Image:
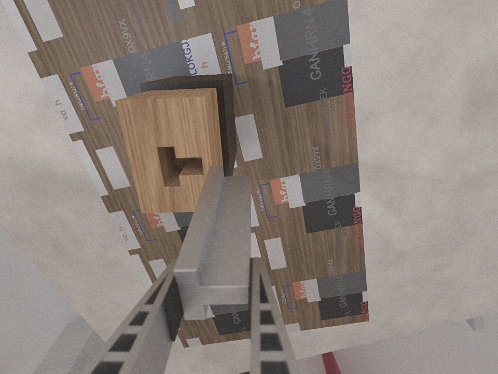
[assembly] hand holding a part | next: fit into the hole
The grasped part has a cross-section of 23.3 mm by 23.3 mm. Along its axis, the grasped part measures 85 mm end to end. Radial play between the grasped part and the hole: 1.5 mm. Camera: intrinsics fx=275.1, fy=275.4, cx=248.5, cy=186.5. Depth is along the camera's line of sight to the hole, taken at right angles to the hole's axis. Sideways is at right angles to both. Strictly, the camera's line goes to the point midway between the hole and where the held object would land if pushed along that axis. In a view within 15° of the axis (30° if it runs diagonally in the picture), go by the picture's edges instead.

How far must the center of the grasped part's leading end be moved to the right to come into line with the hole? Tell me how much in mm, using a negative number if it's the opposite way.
-32
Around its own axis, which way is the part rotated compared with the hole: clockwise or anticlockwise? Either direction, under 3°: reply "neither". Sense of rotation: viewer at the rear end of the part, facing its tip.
neither
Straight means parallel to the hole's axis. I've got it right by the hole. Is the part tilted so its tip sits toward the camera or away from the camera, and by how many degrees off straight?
Tip toward the camera, 2°
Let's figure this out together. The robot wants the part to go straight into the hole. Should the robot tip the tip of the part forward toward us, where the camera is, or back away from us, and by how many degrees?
Back away from us, 2 degrees.
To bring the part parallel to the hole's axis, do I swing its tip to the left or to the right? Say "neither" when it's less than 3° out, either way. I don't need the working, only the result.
neither
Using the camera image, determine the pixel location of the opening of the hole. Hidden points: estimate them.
(181, 167)
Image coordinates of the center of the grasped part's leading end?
(231, 182)
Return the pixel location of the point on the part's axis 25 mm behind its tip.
(228, 203)
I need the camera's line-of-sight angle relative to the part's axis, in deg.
27
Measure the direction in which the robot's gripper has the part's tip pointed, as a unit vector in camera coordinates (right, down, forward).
[0.01, -0.46, 0.89]
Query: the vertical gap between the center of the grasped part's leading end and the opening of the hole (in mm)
9
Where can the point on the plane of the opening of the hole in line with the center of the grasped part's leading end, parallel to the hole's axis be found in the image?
(232, 176)
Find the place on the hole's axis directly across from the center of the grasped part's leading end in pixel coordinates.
(178, 172)
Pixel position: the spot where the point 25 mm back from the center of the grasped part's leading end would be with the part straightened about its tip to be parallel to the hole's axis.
(228, 201)
